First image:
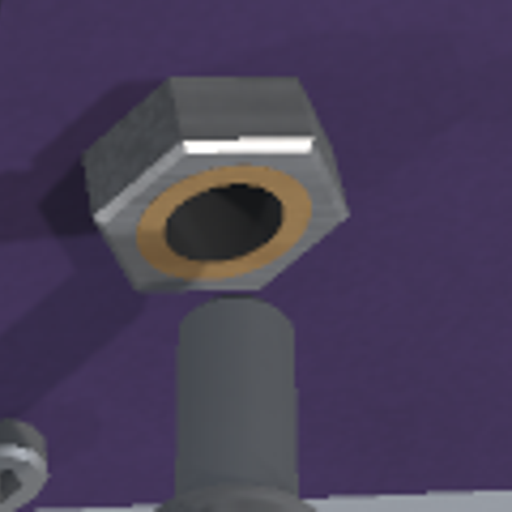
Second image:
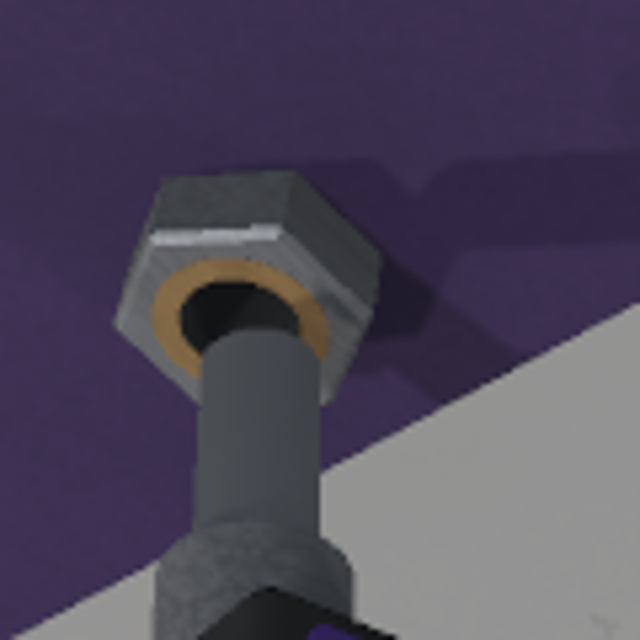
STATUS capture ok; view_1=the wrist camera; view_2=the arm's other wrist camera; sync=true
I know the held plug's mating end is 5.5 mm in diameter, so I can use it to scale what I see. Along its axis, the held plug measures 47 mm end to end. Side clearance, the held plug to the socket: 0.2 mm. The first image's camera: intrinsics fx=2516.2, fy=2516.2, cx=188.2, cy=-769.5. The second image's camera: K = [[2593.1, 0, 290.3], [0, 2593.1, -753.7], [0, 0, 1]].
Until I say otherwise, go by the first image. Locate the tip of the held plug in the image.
(236, 319)

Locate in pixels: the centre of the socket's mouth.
(224, 223)

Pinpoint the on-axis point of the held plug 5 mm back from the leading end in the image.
(236, 415)

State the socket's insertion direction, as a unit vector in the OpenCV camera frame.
[-0.17, -0.54, 0.83]

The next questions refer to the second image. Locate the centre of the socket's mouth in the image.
(240, 326)

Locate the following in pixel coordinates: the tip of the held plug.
(261, 351)

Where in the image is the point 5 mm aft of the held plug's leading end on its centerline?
(258, 451)

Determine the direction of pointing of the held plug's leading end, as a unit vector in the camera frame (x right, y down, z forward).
[0.01, -0.52, 0.85]

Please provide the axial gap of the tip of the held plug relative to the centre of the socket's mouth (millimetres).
3 mm

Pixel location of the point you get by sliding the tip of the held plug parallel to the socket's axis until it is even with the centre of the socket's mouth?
(272, 295)

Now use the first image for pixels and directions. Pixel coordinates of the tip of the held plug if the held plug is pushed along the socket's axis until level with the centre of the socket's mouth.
(223, 257)

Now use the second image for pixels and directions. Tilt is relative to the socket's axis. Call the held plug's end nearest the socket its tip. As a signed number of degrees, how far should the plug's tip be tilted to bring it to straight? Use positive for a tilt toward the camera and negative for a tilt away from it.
-6°

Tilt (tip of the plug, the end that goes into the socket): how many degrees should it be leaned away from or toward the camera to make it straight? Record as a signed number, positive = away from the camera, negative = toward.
6°

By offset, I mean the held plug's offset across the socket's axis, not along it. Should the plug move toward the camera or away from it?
away

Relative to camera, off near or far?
Near

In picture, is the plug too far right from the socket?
Yes

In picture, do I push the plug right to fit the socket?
No

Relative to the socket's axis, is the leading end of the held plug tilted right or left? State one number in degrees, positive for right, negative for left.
-9

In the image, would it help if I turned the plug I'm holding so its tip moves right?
Yes
